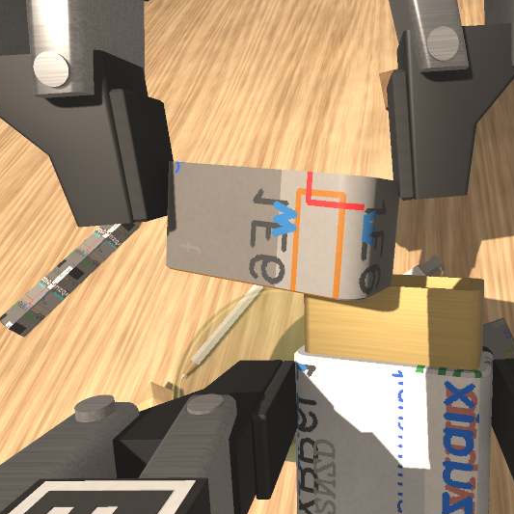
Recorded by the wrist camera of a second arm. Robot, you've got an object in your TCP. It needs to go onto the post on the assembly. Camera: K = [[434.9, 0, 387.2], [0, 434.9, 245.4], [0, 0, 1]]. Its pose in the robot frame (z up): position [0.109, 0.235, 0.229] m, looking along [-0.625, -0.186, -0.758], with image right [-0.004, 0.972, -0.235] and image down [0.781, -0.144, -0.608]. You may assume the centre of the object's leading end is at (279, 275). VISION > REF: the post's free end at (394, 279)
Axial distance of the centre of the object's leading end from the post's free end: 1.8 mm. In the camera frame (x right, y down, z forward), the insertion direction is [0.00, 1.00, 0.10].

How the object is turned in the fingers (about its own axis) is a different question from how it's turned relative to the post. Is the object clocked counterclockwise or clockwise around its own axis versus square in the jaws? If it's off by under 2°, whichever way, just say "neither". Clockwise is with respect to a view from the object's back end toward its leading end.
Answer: clockwise
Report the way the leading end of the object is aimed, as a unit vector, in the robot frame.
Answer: [0.70, -0.25, -0.67]
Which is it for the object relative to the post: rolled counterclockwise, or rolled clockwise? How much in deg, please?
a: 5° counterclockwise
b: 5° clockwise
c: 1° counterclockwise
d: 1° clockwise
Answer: b
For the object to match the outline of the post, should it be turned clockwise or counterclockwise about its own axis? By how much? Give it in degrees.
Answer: counterclockwise, 5°
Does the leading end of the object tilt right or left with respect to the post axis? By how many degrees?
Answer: left, 5°
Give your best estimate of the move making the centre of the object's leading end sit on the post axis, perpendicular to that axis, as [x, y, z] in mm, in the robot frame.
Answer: [-4.2, 18.6, -8.9]
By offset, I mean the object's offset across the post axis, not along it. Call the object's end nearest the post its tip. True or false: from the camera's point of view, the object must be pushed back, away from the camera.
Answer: True
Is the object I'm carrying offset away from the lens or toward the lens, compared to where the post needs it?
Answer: It's offset toward the lens.
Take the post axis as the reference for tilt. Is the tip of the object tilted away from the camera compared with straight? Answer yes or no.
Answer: yes
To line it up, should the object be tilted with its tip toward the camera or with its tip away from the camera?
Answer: Tilt it 2° with its tip toward the camera.
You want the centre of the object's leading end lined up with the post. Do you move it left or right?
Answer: right
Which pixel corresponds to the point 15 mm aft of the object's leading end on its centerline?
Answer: (284, 189)
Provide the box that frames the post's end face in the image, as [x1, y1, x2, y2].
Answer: [299, 270, 484, 291]
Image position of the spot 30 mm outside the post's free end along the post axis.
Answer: (394, 117)
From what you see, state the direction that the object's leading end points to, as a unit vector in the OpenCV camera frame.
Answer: [-0.09, 0.99, 0.12]
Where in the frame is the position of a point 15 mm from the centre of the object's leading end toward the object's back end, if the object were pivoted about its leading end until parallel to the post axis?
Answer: (277, 188)
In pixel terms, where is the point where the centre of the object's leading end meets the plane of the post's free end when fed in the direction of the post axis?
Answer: (279, 285)
